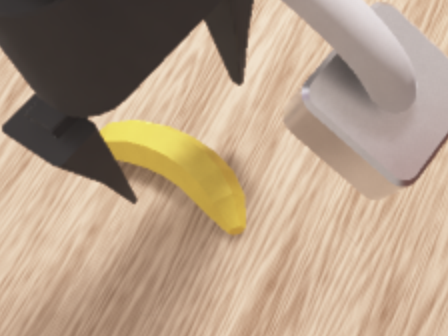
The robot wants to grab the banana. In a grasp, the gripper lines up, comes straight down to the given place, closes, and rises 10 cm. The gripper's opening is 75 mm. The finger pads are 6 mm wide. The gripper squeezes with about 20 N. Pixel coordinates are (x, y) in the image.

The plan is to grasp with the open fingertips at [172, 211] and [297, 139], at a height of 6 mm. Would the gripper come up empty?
No
